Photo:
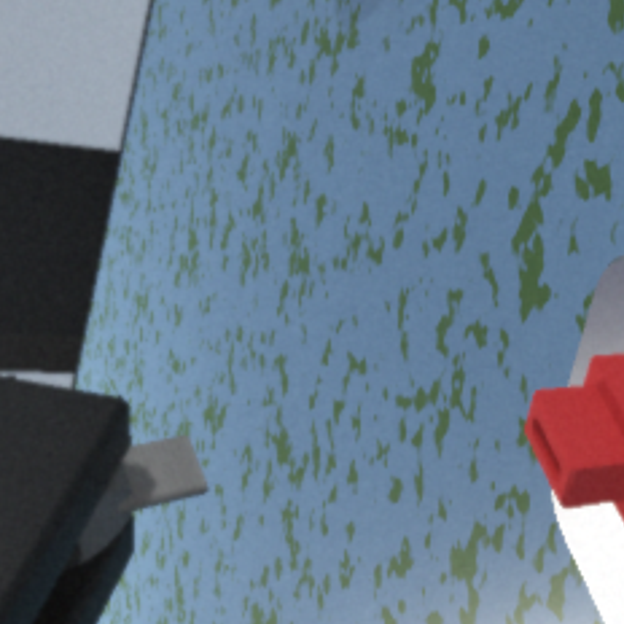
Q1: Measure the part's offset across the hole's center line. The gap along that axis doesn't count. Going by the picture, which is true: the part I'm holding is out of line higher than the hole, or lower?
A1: higher
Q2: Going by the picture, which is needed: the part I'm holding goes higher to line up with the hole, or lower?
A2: lower
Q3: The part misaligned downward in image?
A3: No
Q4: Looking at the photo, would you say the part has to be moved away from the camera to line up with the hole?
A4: No
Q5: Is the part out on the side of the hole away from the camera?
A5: Yes
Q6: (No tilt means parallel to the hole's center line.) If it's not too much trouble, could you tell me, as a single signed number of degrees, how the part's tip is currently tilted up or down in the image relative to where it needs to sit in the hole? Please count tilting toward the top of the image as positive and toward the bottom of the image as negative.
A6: +7°
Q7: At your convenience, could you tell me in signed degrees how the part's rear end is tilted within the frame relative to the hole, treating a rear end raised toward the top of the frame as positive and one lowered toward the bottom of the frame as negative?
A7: -7°
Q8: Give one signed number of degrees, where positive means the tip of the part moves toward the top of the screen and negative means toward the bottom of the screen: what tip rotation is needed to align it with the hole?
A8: -7
